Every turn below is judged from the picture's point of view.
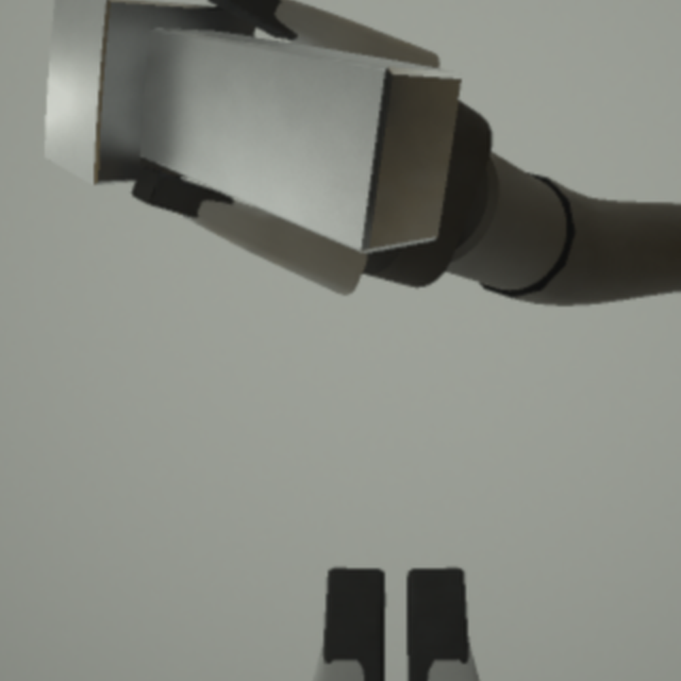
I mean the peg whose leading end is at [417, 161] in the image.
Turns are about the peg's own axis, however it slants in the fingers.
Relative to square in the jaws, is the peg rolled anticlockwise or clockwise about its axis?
anticlockwise
